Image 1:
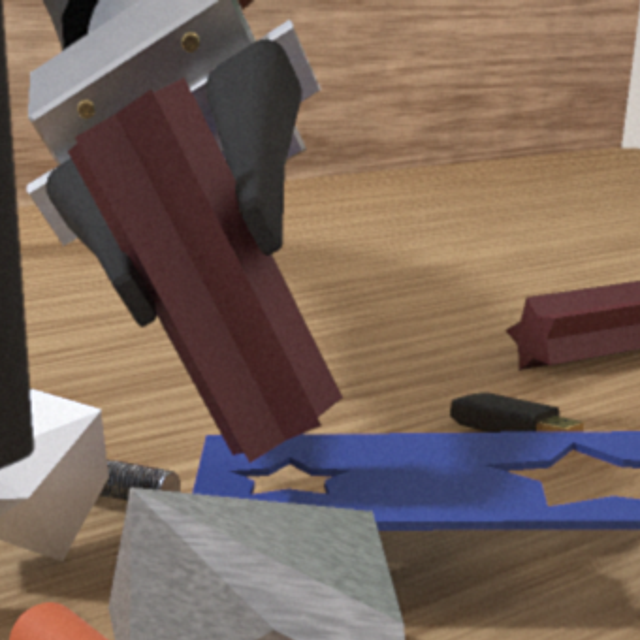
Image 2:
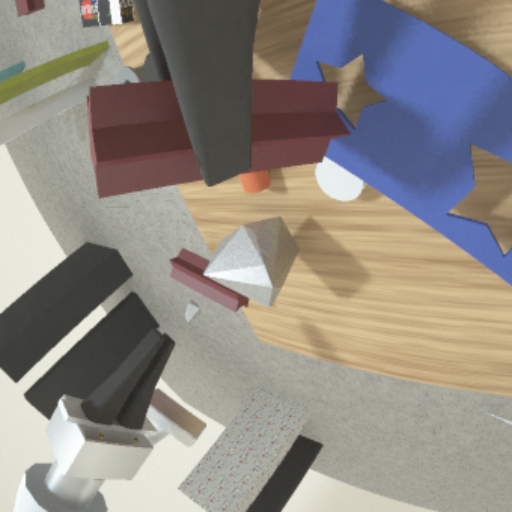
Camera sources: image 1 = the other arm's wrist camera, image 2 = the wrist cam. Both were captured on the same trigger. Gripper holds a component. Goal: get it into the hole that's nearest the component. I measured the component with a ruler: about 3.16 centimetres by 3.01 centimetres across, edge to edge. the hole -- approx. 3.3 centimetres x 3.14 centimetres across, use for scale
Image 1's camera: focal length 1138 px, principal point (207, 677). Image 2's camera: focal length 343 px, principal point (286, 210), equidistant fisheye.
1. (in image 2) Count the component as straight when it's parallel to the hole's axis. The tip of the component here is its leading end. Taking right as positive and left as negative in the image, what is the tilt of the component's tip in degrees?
25°

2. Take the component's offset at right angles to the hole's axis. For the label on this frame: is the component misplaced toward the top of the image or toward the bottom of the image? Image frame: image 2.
Bottom

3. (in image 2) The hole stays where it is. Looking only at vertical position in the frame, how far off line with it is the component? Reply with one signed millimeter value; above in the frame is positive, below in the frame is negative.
-8.4 mm

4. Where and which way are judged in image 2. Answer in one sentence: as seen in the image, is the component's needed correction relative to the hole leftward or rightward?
Its needed correction is rightward.

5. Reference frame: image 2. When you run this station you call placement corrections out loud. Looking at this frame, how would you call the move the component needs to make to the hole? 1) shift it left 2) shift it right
2

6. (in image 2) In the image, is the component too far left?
Yes

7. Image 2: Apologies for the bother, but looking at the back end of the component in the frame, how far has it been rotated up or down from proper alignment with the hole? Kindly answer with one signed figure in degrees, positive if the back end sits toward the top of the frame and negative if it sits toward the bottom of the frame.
+11°

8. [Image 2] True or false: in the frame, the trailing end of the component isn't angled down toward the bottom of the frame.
True

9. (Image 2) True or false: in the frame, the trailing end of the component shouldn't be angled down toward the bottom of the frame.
False
